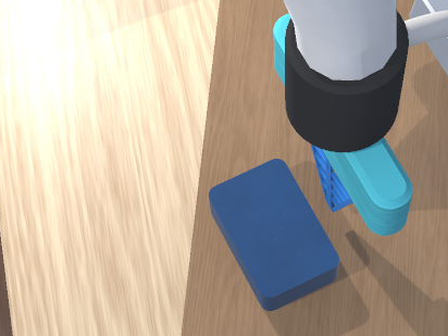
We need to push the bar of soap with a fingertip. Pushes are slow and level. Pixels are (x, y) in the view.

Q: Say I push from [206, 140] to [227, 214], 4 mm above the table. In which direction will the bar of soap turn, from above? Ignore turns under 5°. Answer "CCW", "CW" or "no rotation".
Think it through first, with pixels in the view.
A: In the view, it goes mostly down.
The center of mass is at [273, 234]. Projected to the push's height, it's at [273, 239].
The push's line passes left of the center of mass.
Pushing down, left of the center of mass, turns it counterclockwise.
Answer: CCW
